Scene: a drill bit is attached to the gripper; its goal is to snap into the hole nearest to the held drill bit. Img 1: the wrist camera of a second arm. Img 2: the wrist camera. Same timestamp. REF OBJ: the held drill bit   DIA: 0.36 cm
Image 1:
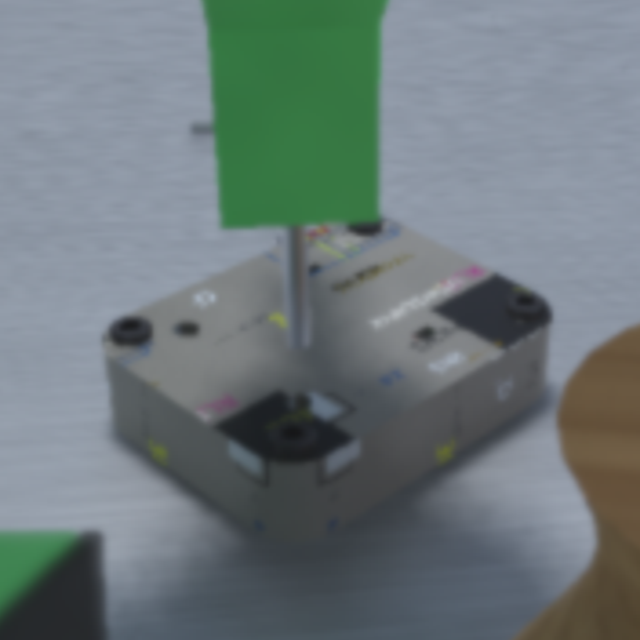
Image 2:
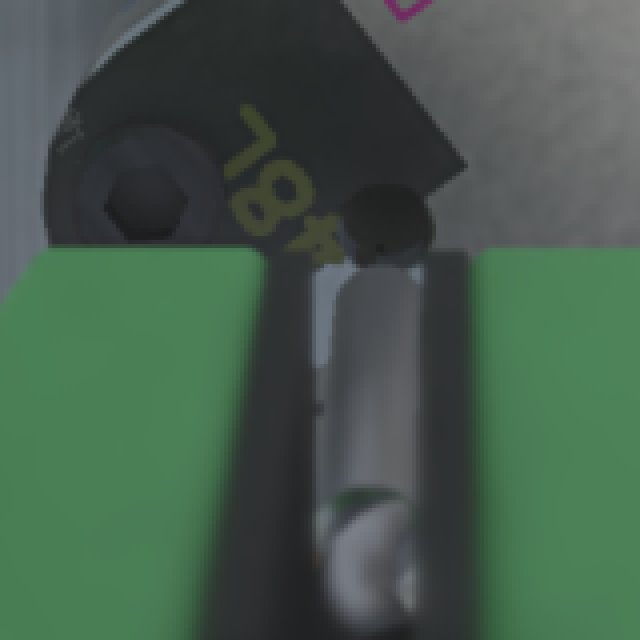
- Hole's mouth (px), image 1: (299, 401)
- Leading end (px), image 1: (298, 343)
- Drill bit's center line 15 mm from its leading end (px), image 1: (295, 252)
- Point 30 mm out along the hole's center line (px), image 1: (293, 221)
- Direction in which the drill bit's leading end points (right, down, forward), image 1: [-0.05, 0.84, 0.53]
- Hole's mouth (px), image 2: (385, 230)
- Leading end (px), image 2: (381, 308)
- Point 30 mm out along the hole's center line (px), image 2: (369, 503)
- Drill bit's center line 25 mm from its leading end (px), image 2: (368, 571)
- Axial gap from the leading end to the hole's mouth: 10.1 mm
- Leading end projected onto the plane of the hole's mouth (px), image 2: (385, 231)
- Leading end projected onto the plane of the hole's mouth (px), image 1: (300, 401)
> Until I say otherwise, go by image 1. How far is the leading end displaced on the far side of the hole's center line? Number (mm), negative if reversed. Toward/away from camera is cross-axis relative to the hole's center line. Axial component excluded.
0.0
